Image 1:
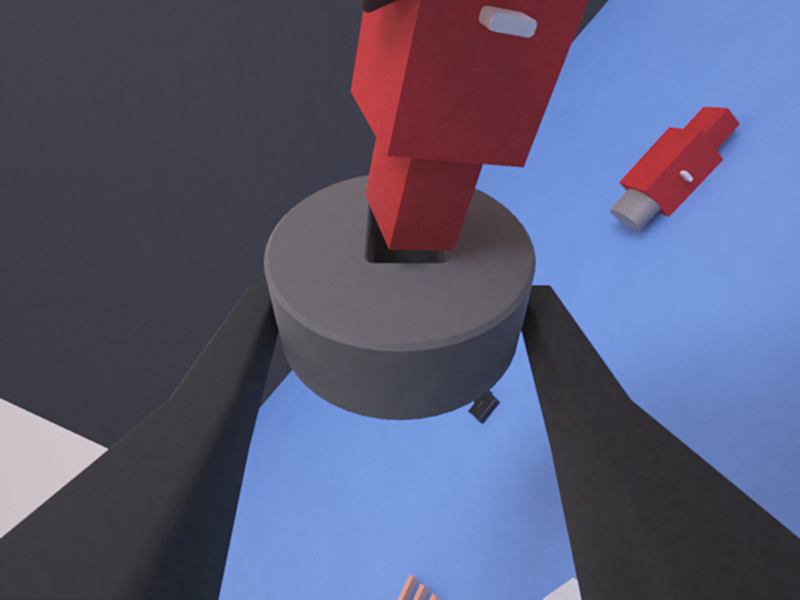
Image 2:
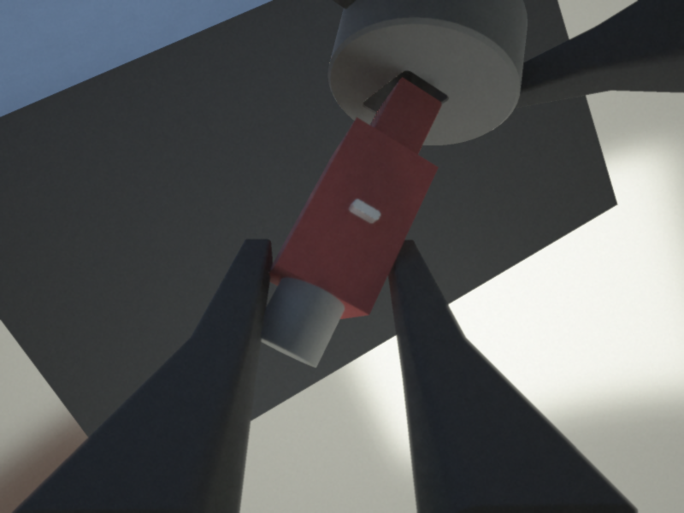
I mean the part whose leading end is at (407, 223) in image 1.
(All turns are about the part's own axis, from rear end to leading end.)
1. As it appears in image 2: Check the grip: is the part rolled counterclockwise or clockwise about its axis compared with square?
clockwise

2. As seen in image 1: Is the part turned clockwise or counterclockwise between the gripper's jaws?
clockwise

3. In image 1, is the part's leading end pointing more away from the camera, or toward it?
away
